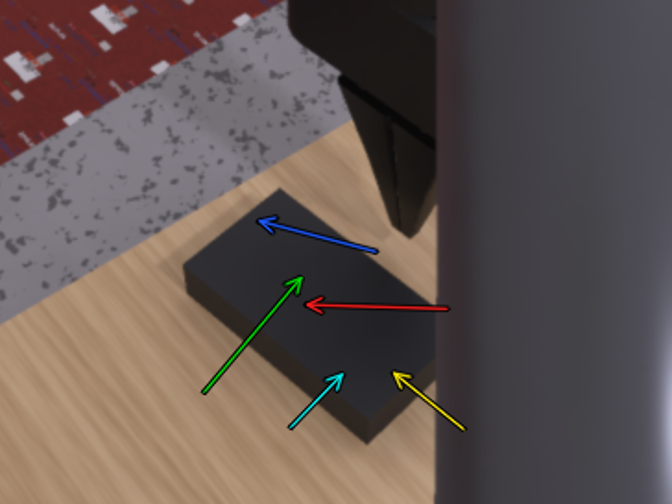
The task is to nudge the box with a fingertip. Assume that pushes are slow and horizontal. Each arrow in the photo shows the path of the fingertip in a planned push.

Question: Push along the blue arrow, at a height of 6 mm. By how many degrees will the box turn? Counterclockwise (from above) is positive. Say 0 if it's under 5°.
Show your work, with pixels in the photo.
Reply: The push goes from [376, 251] to [259, 221].
In the photo, it goes mostly left.
The center of mass is at [321, 310]. Projected to the push's height, it's at [321, 317].
The push's line passes above the center of mass.
Pushing left, above the center of mass, turns it counterclockwise.
Answer: 13
